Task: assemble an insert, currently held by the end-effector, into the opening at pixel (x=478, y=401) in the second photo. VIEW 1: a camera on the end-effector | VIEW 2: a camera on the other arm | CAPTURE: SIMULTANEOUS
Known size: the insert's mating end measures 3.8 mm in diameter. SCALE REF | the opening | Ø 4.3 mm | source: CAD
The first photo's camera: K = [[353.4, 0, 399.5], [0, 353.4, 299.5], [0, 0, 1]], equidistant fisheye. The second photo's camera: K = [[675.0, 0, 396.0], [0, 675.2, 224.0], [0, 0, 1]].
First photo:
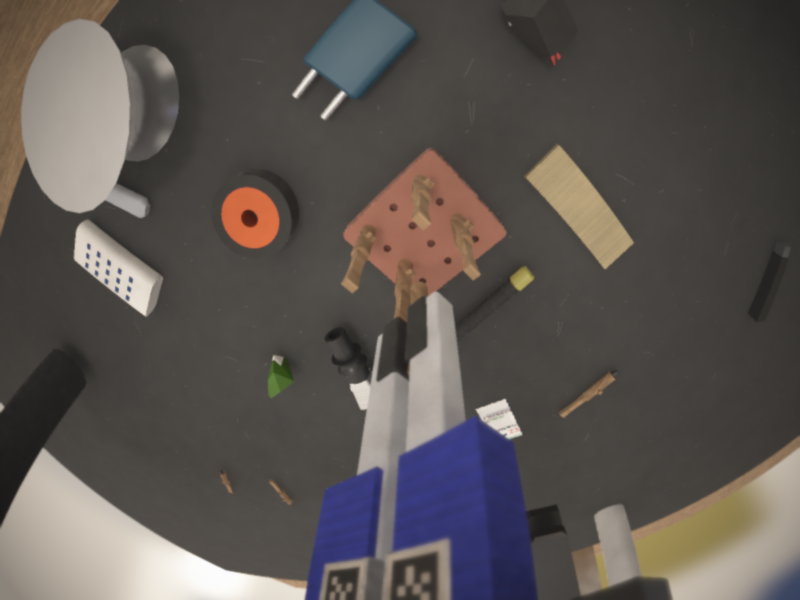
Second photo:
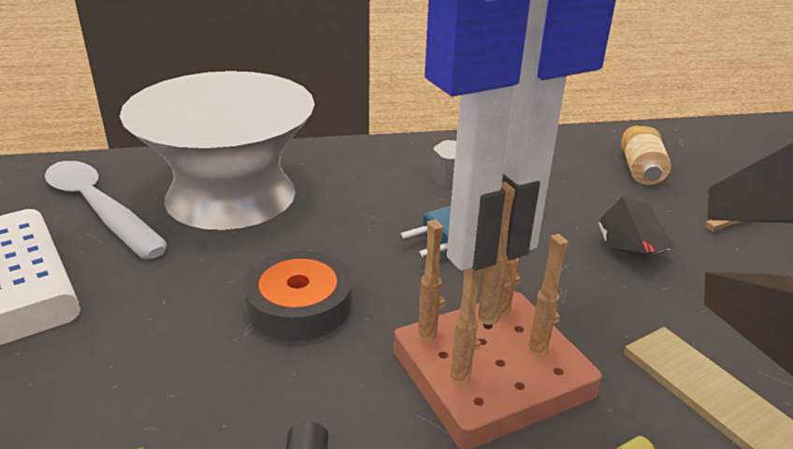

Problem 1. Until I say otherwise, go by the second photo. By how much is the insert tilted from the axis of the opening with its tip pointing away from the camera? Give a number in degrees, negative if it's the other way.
0
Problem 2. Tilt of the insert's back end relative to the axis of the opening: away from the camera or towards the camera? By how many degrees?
0°
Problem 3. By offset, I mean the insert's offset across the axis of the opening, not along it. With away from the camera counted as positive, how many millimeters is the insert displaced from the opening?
14 mm
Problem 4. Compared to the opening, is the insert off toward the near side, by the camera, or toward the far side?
Toward the far side, 14 mm.
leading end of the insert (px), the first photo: [419, 284]
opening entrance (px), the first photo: [422, 281]
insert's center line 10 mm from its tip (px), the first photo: [419, 295]
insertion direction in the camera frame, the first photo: [0.05, -0.54, 0.84]
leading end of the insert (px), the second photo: [487, 326]
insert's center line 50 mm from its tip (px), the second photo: [501, 216]
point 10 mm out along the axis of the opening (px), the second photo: [481, 383]
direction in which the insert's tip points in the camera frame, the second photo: [-0.02, 0.84, 0.55]
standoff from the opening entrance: 27 mm
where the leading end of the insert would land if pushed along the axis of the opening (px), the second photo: [481, 376]
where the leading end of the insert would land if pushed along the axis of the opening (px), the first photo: [419, 259]
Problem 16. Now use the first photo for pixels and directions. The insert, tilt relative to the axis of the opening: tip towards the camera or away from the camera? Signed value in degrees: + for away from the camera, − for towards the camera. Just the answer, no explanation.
0
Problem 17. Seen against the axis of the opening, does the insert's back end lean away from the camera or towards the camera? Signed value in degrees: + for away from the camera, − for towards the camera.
0
